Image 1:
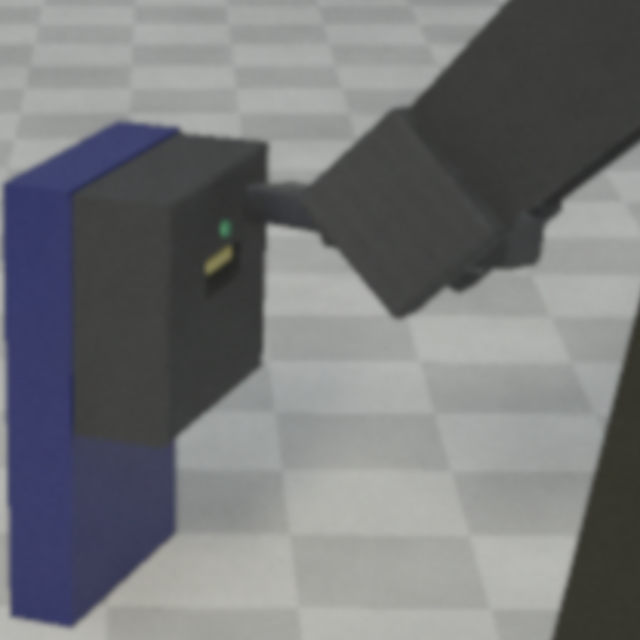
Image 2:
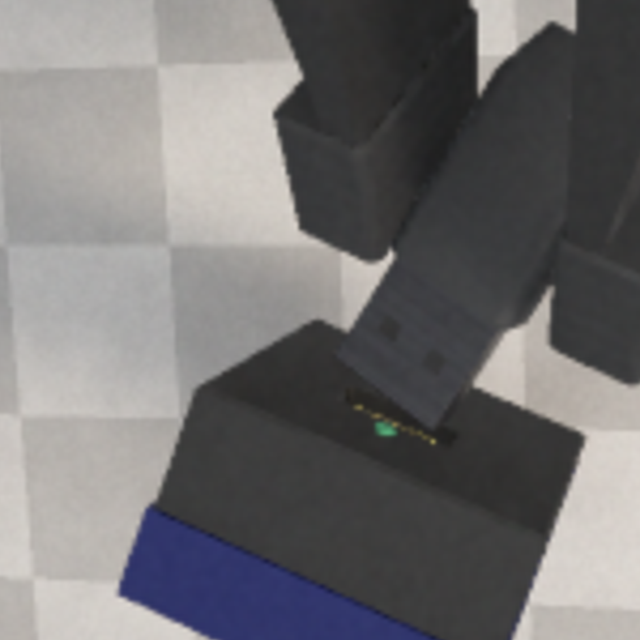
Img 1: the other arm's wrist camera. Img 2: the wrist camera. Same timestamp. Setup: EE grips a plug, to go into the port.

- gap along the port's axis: 5.9 mm
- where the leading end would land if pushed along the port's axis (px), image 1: [225, 195]
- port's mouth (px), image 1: [223, 268]
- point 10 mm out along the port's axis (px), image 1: [293, 277]
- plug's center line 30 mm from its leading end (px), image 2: [559, 123]
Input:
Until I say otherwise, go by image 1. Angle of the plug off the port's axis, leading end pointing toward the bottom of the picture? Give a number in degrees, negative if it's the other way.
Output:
-3
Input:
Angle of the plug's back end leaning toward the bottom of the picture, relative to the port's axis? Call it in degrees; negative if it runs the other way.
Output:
3
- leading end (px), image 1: [267, 200]
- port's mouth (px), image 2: [399, 415]
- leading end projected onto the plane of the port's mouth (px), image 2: [370, 444]
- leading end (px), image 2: [390, 390]
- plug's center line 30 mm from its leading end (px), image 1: [471, 236]
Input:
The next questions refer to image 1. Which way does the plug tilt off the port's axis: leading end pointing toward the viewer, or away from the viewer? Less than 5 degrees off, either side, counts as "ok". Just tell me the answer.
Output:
away
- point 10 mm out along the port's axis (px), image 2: [432, 329]
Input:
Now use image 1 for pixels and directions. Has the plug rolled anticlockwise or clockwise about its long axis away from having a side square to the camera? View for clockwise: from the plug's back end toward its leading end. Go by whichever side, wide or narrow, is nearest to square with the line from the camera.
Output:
anticlockwise
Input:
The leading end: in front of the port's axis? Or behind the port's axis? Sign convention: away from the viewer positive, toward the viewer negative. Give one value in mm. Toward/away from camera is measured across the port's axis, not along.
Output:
-2.8
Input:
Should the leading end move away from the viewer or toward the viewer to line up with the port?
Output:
away
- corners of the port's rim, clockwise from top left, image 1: [206, 262], [241, 237], [240, 274], [205, 300]
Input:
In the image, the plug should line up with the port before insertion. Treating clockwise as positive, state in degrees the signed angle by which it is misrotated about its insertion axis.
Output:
+9°
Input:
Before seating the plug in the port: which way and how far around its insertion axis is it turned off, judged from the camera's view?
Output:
clockwise 9°
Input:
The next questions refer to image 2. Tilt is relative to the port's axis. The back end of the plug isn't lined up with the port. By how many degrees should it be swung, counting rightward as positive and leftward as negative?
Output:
-11°
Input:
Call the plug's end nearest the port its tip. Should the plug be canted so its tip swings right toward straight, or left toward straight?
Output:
Right
